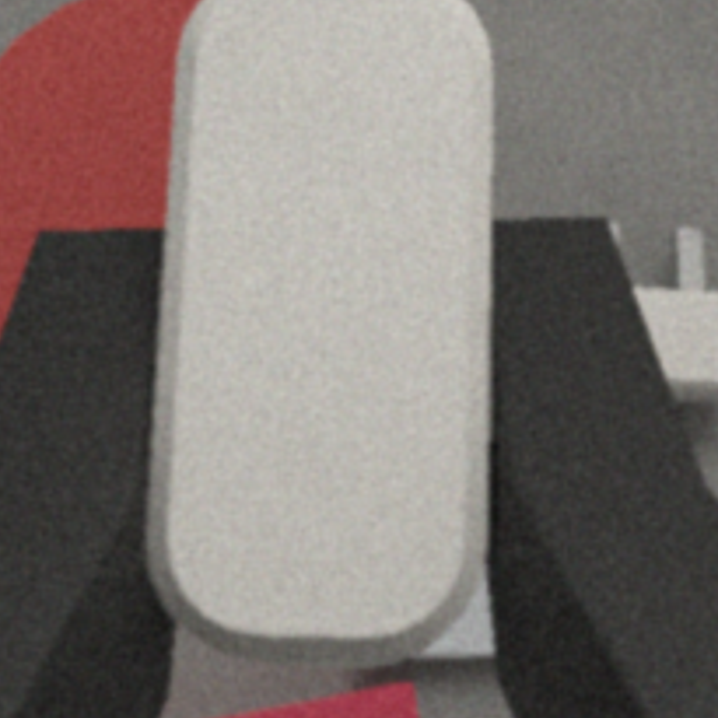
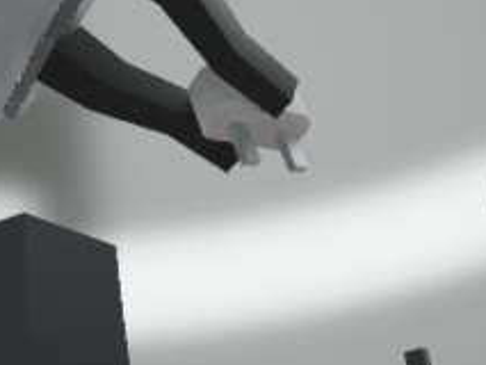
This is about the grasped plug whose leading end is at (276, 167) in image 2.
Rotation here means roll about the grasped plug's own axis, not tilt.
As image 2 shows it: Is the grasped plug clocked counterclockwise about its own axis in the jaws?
Yes
